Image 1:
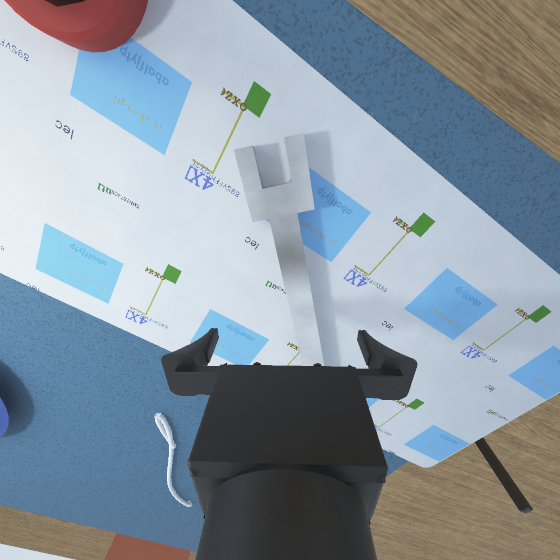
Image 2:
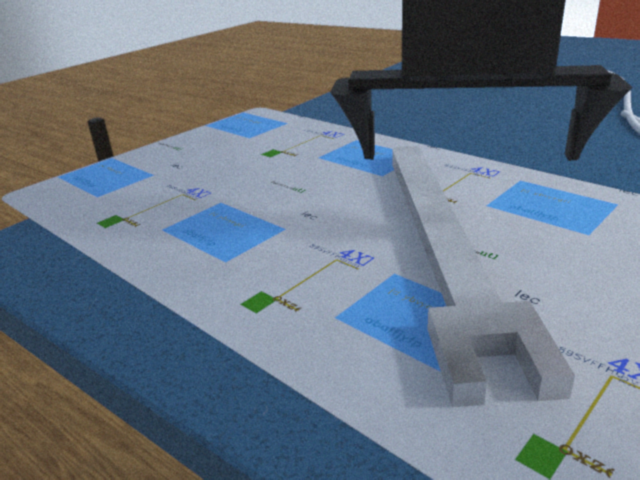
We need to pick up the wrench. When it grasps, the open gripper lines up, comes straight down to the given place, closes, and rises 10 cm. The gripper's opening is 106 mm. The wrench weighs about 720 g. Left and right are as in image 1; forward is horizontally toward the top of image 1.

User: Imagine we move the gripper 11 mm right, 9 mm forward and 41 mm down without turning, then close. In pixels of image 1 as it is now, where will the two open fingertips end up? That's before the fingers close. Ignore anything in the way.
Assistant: (241, 295) and (360, 296)

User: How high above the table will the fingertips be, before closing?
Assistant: 17 mm

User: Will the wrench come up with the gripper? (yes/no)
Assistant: no

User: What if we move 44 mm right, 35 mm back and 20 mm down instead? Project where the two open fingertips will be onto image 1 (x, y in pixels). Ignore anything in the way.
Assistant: (277, 350) and (396, 352)

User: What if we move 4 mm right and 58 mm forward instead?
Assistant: (215, 263) and (376, 264)

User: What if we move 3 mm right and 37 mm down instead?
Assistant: (232, 307) and (350, 308)

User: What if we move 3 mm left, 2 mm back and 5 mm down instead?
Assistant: (216, 330) and (351, 332)

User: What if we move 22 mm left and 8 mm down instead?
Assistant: (193, 326) and (326, 327)

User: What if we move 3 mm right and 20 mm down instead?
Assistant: (227, 317) and (354, 318)
